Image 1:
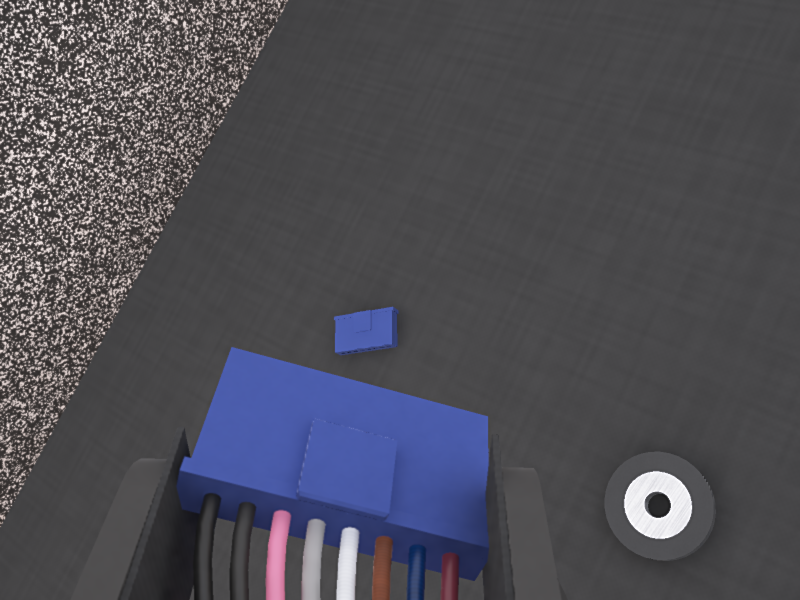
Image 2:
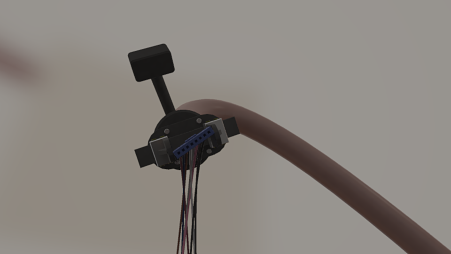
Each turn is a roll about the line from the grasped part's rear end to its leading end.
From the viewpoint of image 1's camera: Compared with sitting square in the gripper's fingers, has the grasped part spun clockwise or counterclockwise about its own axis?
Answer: Clockwise
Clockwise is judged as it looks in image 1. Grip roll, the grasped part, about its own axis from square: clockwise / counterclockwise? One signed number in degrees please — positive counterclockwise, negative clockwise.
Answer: -16.1
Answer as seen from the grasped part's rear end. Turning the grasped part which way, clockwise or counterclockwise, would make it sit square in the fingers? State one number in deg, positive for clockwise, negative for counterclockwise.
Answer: -16.1
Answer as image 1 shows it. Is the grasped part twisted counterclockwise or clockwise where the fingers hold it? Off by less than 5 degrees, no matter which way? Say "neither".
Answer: Clockwise
